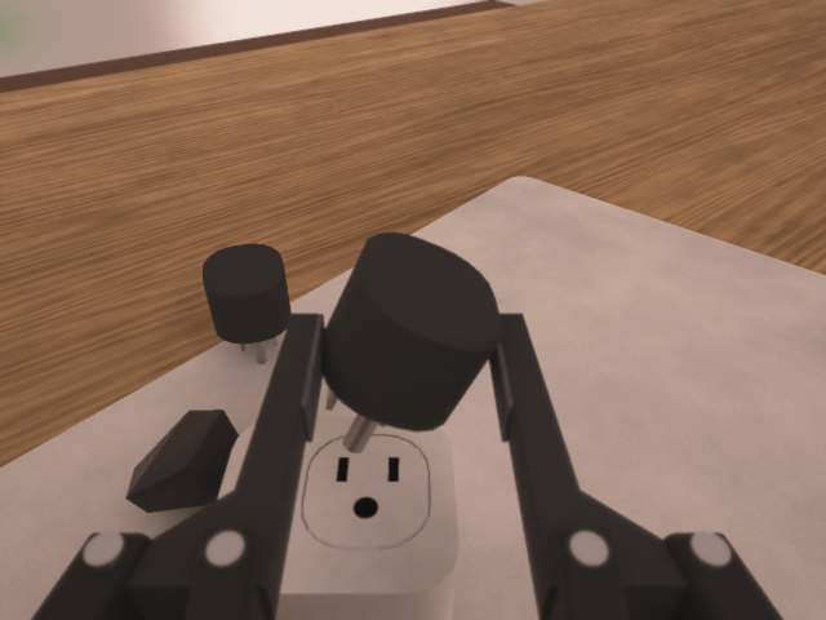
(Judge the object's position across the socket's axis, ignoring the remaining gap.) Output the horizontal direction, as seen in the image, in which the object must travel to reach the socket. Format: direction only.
right

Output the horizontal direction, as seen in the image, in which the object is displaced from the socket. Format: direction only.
left

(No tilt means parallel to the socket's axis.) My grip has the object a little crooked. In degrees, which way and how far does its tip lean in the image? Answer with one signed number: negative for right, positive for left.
24.8°

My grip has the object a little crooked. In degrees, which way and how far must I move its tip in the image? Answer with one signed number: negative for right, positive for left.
-24.8°

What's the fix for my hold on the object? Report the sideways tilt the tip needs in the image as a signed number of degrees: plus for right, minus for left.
24.8°
